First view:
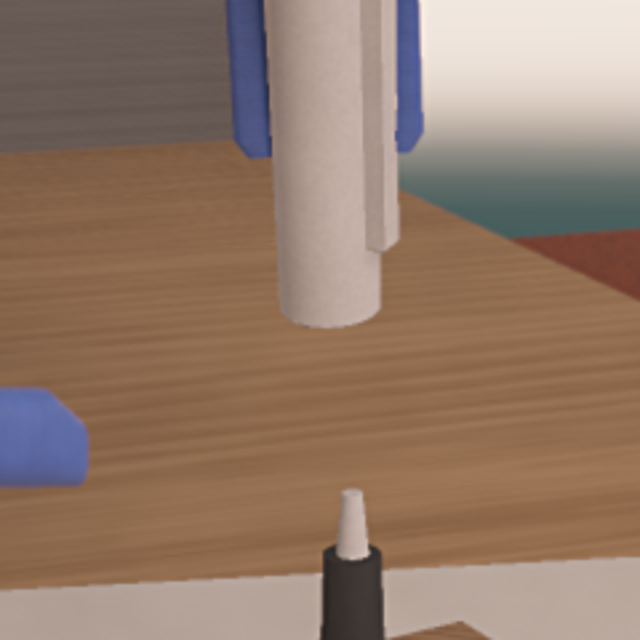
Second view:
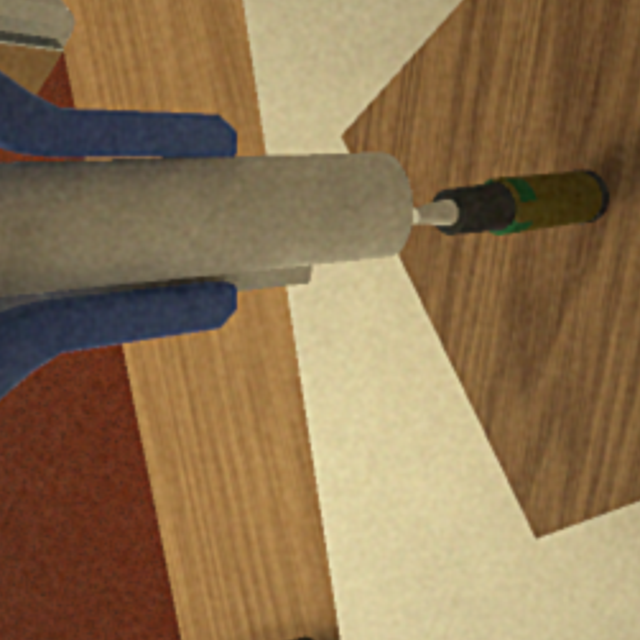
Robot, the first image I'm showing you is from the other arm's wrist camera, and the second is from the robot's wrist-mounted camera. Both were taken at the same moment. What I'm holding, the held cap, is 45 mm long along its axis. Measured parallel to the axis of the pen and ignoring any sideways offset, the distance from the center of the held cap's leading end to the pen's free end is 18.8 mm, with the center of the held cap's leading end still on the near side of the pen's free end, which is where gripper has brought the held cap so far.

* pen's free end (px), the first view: [352, 492]
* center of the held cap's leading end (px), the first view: [330, 307]
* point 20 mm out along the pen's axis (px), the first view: [351, 326]
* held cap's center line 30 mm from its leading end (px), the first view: [321, 65]
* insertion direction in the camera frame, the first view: [0.02, 0.95, 0.31]
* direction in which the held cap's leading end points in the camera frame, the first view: [0.05, 0.87, 0.50]
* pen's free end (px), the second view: [413, 216]
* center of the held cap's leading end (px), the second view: [384, 204]
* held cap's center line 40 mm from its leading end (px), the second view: [18, 227]
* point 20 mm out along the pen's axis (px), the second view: [305, 228]
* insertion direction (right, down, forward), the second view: [0.77, -0.03, 0.64]
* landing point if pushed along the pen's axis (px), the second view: [487, 194]
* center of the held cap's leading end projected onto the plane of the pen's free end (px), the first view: [331, 455]

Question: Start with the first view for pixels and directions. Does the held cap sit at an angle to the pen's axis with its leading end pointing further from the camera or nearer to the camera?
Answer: further

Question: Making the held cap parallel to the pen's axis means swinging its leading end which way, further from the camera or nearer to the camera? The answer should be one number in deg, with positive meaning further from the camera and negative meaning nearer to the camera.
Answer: -12

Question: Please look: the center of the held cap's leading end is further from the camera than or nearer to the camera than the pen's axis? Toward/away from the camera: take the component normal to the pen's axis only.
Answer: further

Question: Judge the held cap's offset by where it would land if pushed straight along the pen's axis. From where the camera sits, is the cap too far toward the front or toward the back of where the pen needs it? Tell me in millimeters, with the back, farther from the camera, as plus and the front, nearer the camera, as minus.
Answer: +13.7 mm

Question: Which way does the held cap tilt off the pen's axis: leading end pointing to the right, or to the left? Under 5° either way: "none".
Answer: none

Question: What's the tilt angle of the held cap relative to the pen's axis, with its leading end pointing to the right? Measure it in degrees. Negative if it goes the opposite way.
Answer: +1

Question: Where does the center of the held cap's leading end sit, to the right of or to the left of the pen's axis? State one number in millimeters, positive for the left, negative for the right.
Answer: +2.5

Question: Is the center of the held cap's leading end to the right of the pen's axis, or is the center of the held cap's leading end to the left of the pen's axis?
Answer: left
